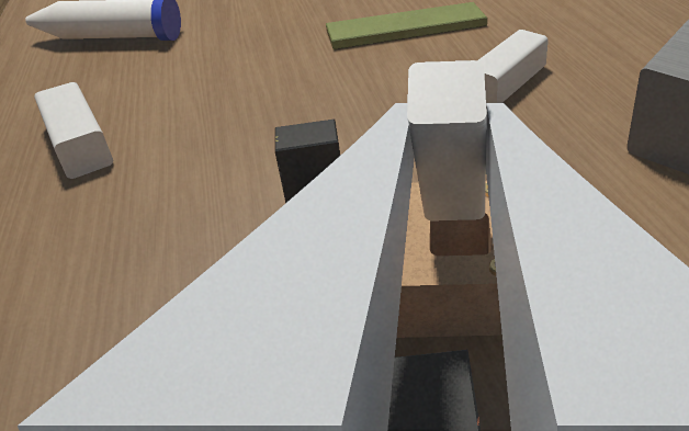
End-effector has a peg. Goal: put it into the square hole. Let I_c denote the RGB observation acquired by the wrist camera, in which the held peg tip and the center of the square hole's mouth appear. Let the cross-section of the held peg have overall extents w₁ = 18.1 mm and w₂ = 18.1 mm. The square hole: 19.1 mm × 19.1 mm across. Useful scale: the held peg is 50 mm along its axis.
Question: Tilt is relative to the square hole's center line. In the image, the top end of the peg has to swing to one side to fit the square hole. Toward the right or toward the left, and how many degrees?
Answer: Toward the right, 2°

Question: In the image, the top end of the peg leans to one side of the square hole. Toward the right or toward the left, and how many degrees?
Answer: Toward the left, 2°

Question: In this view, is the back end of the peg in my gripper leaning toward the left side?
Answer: Yes

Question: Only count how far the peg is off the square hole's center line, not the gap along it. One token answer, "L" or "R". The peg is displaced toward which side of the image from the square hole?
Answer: L

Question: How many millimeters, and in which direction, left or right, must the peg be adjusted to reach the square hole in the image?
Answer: 1.7 mm, right

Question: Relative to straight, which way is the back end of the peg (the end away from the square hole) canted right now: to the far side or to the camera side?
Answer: Camera side
